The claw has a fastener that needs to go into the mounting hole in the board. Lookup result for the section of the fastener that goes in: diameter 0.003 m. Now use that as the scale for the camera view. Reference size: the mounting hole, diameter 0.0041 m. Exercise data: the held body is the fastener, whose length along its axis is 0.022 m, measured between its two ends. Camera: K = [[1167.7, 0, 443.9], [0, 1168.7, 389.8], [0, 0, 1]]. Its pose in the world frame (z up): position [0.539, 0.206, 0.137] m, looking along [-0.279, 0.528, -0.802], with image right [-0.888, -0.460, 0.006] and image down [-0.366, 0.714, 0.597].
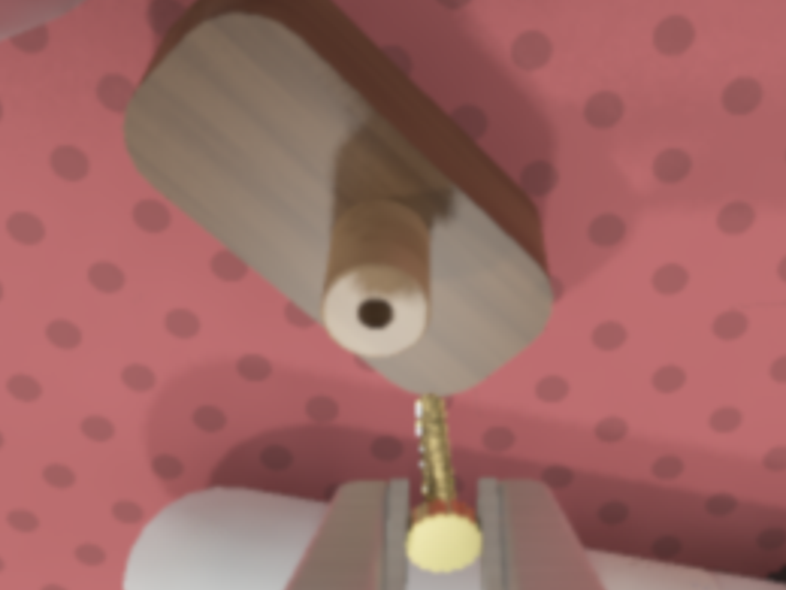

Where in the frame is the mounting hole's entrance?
(375, 313)
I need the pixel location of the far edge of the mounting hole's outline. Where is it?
(375, 330)
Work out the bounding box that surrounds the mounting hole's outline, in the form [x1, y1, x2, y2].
[356, 297, 394, 330]
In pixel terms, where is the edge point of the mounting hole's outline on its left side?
(356, 313)
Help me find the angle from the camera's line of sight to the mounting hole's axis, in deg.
33 degrees
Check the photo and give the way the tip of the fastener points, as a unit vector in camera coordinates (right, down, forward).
[-0.07, -0.59, 0.81]
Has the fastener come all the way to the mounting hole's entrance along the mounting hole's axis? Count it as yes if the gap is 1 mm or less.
no
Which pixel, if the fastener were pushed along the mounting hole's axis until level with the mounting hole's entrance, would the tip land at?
(430, 379)
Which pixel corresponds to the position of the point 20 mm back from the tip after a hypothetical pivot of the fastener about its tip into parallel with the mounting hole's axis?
(429, 533)
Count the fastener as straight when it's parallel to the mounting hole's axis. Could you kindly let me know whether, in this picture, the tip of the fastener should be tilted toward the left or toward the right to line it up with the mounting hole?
The tip should be tilted toward the right.
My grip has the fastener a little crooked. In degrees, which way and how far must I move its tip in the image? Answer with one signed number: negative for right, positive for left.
-3°
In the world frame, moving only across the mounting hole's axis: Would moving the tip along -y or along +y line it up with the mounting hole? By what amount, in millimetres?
-y, 4.9 mm
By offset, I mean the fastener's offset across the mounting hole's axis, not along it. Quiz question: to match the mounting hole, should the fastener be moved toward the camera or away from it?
Toward it
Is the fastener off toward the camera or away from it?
away
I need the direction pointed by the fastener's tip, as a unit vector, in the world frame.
[0.05, 0.04, -1.00]
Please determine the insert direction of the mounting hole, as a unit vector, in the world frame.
[0.00, 0.00, -1.00]
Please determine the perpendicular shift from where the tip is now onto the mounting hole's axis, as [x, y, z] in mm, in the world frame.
[9.1, -4.9, 0.0]
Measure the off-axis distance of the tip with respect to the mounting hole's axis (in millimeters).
10.3 mm
